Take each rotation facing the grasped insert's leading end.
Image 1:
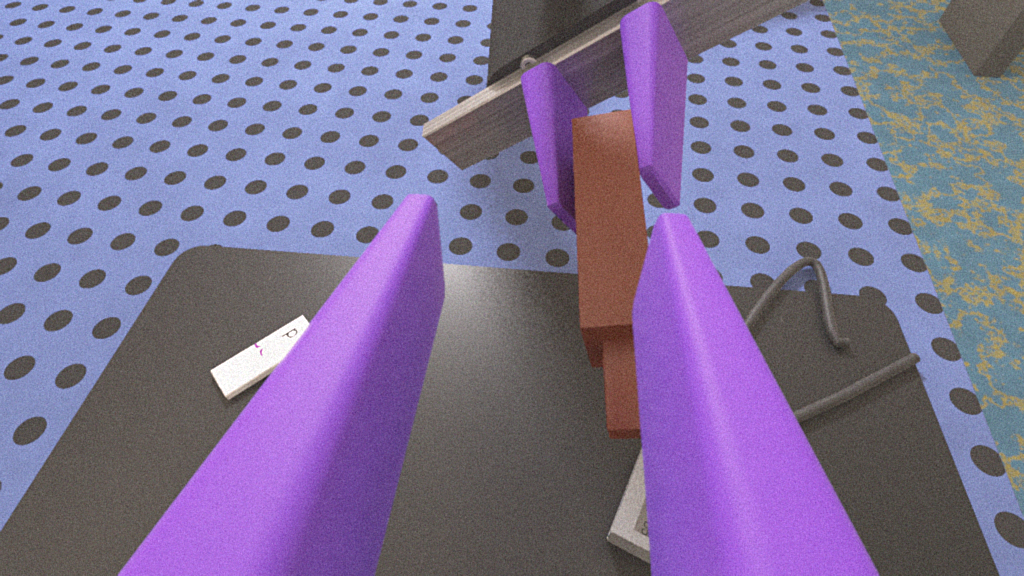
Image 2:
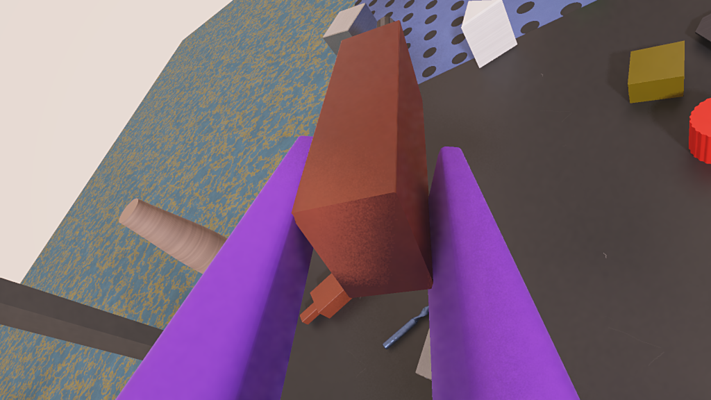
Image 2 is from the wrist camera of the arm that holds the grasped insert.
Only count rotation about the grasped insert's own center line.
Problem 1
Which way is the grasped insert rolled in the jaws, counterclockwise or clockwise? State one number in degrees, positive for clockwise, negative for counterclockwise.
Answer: 22
